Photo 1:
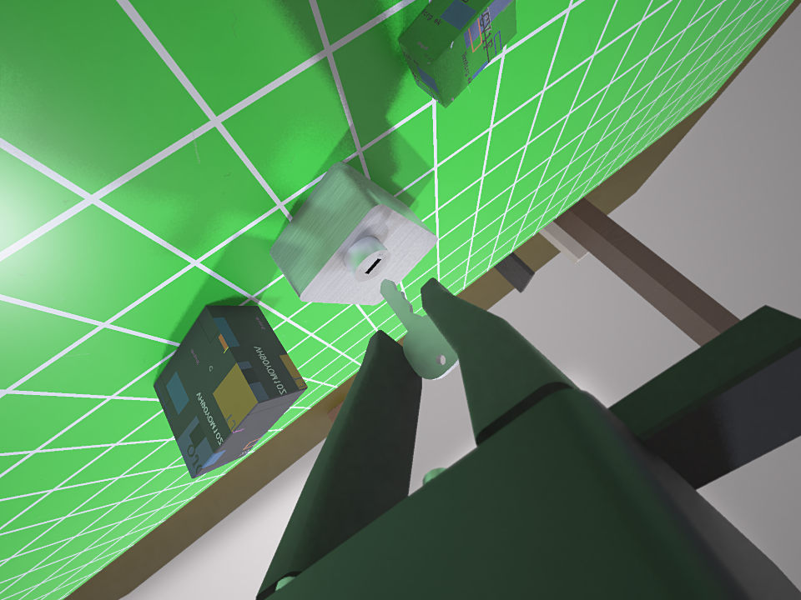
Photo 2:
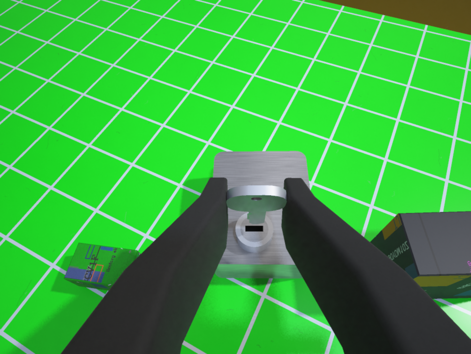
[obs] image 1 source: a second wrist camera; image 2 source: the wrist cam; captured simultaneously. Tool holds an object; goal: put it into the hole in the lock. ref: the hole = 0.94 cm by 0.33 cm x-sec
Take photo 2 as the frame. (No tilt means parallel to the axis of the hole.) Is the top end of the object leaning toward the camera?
Yes

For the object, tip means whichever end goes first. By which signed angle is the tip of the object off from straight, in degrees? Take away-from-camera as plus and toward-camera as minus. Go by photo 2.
+10.2°
